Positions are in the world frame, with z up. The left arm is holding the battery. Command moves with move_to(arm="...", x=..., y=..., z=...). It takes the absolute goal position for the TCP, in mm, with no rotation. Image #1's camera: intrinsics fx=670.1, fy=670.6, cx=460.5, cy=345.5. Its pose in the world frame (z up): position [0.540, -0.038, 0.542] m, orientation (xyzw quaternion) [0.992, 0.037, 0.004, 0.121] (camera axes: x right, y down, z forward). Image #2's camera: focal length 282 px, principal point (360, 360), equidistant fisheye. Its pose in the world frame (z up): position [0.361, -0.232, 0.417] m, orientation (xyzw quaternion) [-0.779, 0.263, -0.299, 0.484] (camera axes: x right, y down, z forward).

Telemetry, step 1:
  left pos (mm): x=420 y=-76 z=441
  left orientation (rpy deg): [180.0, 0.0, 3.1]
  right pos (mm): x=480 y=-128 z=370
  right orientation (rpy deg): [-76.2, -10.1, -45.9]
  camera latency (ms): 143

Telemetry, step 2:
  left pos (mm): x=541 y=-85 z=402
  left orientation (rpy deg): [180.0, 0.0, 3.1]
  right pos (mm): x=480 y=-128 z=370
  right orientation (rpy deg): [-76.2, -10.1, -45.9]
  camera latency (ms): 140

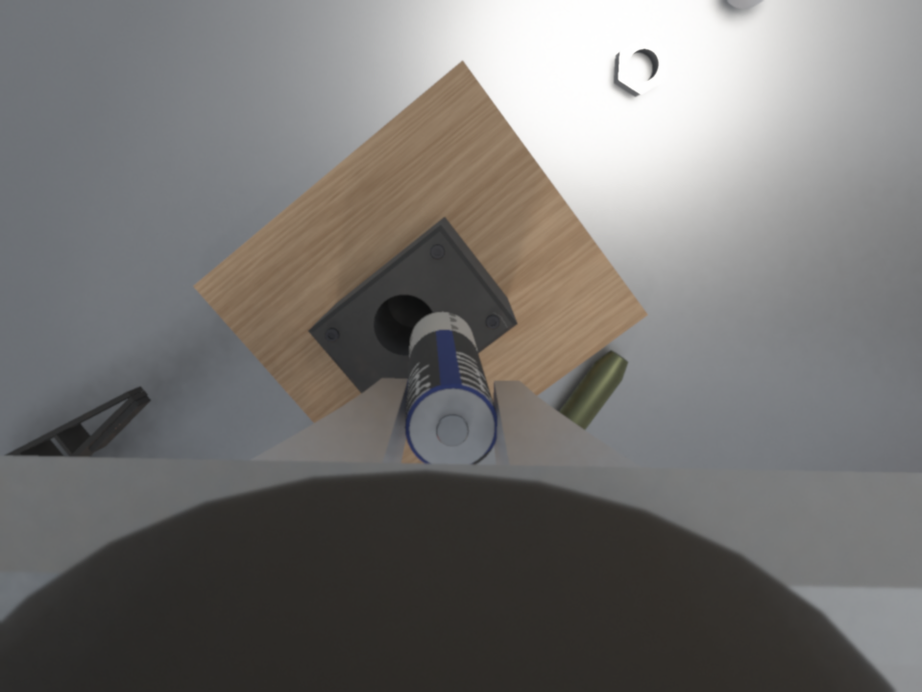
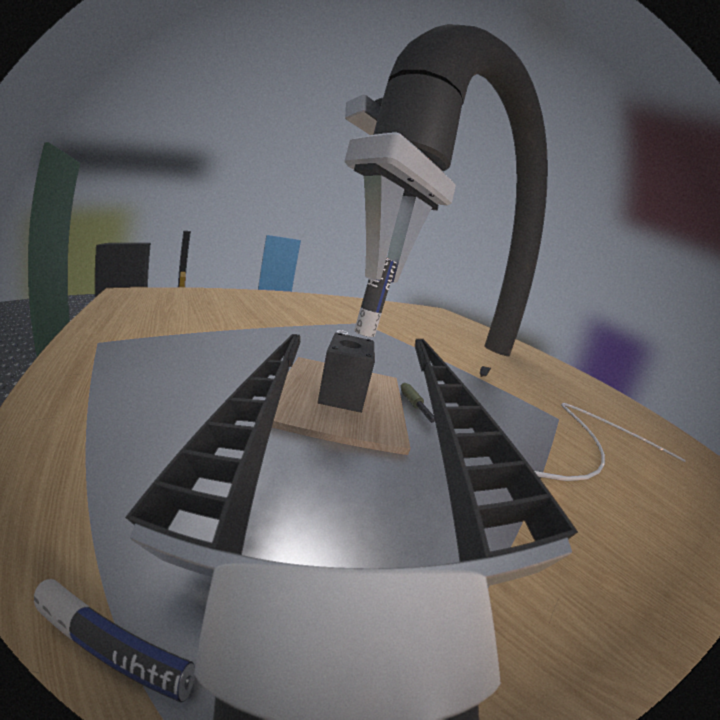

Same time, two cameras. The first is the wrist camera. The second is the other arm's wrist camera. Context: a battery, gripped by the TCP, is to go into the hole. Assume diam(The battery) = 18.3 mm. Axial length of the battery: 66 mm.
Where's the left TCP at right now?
x=541 y=-85 z=402
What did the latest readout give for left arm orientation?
[180.0, 0.0, 3.1]
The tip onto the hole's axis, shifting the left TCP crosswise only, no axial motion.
move_to(arm="left", x=529, y=-83, z=402)
